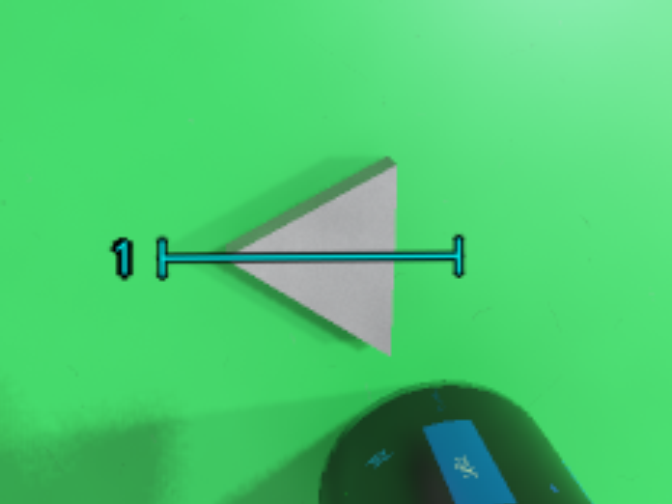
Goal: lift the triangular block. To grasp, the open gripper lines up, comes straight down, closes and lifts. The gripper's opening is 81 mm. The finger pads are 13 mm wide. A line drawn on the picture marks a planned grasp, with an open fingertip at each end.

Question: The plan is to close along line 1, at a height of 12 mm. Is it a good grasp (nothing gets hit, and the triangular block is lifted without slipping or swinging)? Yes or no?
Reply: Yes
